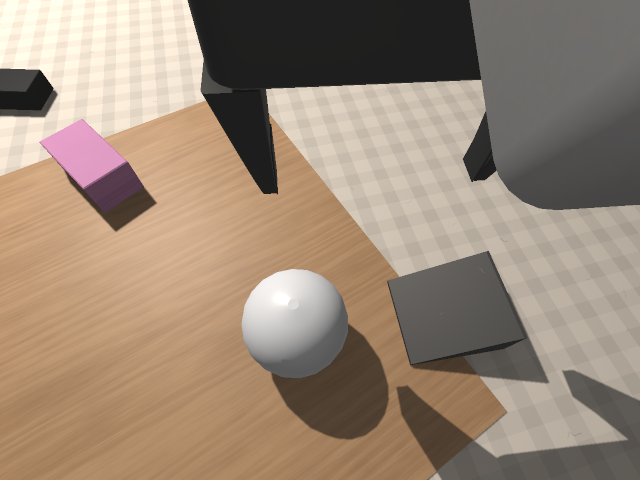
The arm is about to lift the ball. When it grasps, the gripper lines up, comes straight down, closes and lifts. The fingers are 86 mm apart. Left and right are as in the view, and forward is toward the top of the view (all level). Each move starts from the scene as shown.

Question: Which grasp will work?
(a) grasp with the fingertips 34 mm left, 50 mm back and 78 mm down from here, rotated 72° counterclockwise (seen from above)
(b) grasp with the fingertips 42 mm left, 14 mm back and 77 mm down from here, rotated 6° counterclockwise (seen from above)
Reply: (a)

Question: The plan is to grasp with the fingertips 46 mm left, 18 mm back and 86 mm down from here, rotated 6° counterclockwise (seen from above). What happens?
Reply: It slips out as the fingers close.

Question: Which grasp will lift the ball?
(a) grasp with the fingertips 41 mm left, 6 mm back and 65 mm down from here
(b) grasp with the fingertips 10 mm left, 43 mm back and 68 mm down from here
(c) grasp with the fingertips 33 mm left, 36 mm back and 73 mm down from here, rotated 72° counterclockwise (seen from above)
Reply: (c)

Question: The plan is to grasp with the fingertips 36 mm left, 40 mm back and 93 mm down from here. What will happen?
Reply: It's held firmly, and lifts cleanly.
